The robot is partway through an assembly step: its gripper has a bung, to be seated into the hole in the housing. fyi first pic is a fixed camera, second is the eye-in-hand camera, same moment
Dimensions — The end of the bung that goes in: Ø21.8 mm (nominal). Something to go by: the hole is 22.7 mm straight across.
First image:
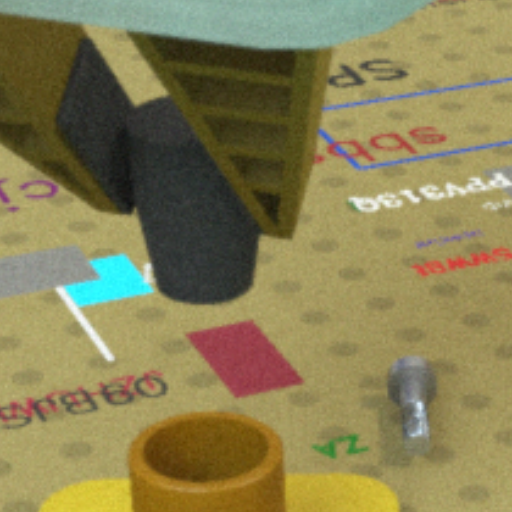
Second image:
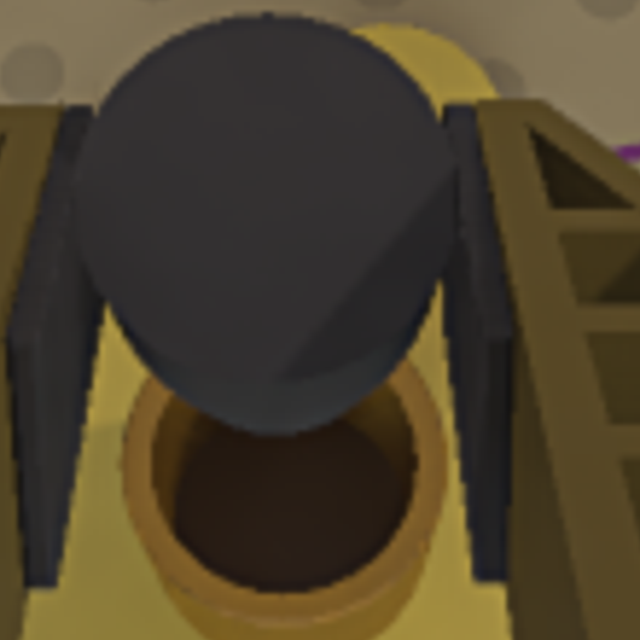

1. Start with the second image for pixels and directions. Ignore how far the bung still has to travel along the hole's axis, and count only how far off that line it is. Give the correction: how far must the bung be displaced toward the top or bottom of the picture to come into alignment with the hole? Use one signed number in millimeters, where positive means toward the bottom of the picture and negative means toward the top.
+4.5 mm
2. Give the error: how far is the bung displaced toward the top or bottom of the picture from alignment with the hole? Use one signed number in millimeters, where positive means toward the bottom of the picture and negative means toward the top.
-4.5 mm
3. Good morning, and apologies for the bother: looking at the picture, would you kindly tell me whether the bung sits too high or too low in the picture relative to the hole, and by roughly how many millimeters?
Too high, by 4.5 mm
